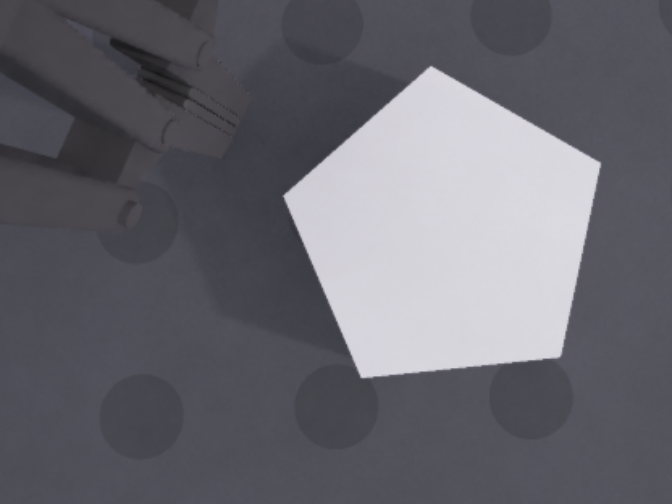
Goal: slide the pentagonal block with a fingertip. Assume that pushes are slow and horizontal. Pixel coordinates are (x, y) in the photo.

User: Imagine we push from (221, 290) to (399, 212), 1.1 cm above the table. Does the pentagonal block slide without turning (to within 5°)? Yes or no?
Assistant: No
